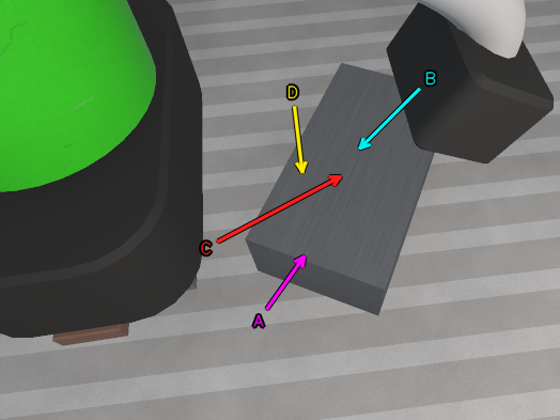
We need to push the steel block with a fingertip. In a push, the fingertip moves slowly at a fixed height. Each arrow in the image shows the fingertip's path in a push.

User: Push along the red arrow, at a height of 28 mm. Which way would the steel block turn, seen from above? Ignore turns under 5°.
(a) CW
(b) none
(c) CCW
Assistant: c
